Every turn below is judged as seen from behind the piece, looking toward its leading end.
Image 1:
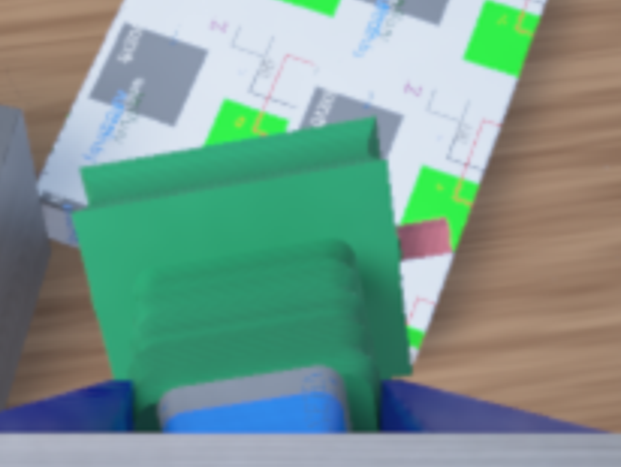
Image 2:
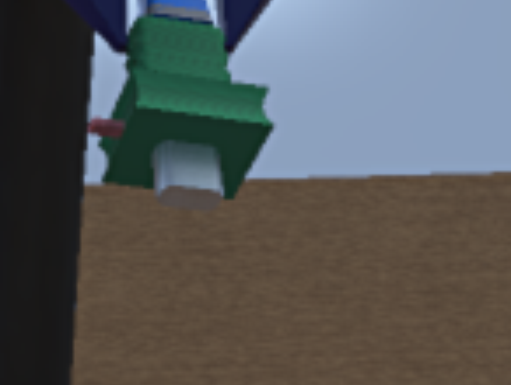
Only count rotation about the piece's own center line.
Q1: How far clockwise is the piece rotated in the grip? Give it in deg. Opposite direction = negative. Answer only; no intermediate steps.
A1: -10
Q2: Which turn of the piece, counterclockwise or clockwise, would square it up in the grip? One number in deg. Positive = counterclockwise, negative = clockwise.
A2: -10
